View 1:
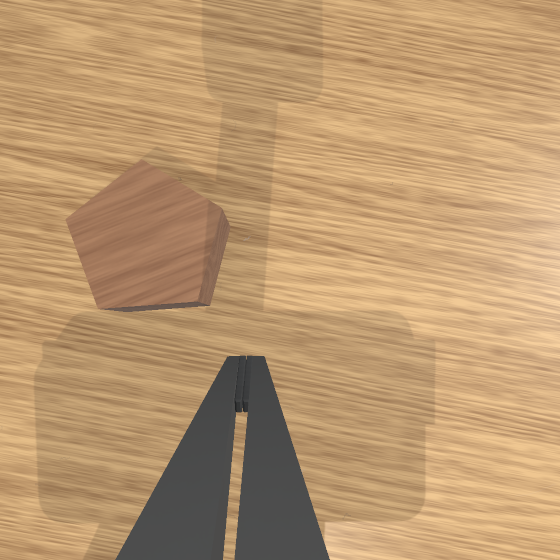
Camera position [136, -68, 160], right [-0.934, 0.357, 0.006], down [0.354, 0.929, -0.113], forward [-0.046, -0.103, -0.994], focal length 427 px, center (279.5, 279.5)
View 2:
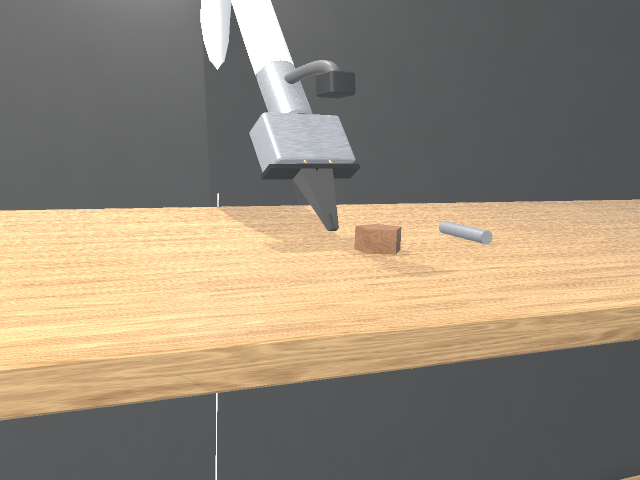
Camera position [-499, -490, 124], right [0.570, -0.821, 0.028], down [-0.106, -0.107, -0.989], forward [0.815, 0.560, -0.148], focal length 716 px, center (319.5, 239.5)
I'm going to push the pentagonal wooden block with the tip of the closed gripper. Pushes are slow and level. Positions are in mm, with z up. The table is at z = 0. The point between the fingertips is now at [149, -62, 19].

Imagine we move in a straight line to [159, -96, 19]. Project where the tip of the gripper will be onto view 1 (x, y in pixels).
[180, 275]

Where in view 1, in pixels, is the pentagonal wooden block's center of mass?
[156, 246]

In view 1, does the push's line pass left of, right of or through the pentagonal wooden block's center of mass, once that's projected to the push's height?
Through it

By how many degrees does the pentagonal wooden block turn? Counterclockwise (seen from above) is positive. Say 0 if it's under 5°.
0
